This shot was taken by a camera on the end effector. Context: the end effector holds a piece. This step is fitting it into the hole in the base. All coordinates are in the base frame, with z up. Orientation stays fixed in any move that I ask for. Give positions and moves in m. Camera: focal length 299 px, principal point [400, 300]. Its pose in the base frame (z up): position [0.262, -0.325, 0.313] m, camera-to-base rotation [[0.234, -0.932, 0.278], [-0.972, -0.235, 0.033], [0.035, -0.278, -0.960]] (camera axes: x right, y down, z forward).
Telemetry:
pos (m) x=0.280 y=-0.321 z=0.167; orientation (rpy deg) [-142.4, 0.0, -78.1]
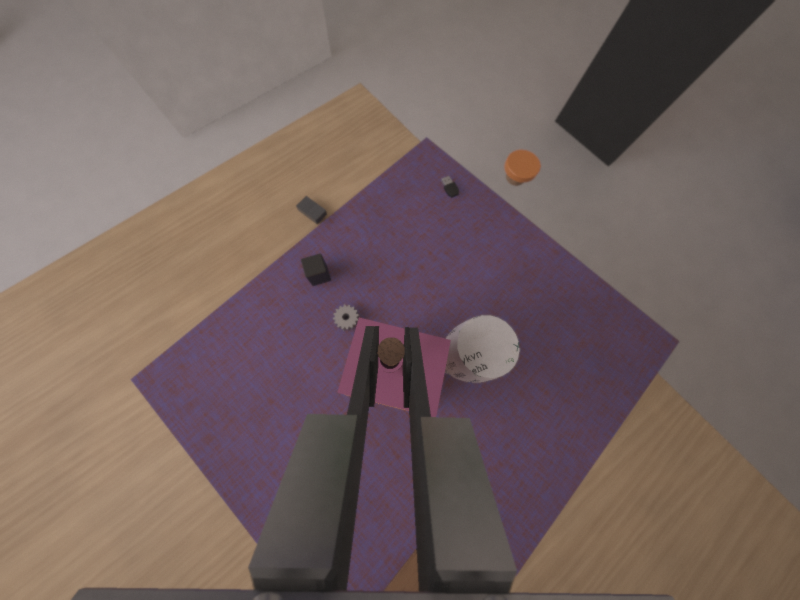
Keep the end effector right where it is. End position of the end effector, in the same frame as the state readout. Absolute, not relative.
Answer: x=0.280 y=-0.321 z=0.167

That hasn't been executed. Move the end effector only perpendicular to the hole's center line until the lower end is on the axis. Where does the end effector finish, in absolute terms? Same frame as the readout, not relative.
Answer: x=0.280 y=-0.321 z=0.167
